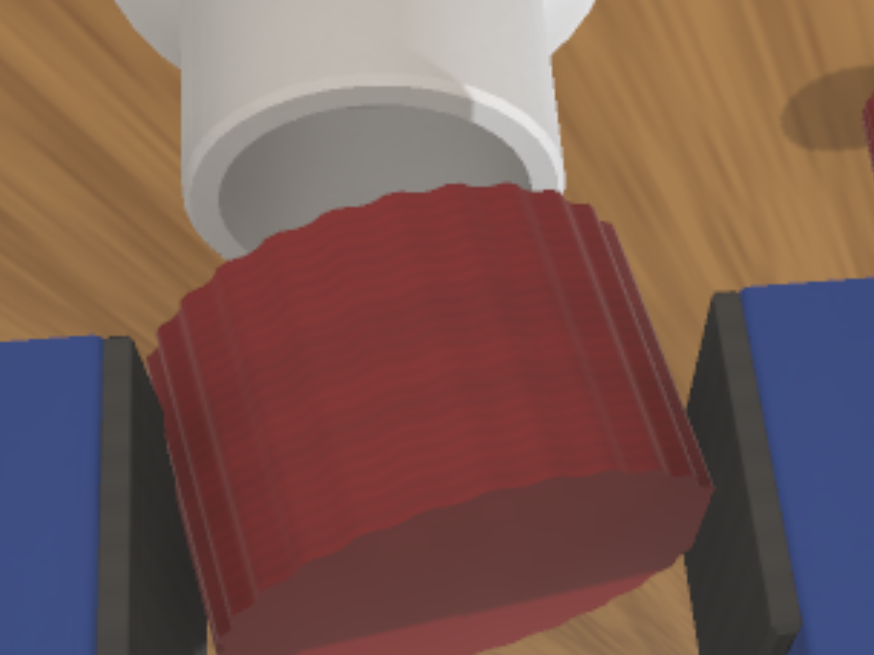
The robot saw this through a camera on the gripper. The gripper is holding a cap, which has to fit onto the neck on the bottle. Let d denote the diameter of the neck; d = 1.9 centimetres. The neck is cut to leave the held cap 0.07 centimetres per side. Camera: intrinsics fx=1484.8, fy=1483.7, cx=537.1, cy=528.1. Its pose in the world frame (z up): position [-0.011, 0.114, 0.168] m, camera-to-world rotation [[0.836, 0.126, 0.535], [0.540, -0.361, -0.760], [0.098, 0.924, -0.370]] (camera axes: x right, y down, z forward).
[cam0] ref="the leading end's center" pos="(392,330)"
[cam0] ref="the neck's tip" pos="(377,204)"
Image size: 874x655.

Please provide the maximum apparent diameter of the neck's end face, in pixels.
383 px
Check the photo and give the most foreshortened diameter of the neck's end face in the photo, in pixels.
221 px
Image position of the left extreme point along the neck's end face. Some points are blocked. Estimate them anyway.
(185,213)
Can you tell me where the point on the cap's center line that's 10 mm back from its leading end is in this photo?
(449,510)
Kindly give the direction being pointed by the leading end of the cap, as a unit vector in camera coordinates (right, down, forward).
[-0.30, -0.90, 0.31]
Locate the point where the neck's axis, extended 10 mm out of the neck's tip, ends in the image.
(389,381)
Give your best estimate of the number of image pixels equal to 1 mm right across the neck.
20.0
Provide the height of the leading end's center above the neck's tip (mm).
6.2 mm
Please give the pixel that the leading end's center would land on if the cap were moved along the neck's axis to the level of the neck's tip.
(384,224)
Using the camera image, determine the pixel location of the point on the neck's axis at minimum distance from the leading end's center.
(384,312)
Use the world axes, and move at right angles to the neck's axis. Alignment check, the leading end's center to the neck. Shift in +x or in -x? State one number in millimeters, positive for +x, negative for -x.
-1.2
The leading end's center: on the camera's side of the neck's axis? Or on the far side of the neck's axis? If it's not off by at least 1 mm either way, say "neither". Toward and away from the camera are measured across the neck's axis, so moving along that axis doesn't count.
Far side
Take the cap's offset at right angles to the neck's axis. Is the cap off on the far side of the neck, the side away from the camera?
Yes
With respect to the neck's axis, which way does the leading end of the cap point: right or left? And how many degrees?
Left, 12.2°
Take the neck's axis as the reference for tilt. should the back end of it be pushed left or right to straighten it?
left
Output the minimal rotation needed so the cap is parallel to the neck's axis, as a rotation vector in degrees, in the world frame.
[4, -12, 0]
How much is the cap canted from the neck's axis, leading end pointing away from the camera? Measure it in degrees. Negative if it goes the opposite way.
-1.9
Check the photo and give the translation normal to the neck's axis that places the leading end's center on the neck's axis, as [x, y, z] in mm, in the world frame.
[-1.2, 1.4, 0.0]
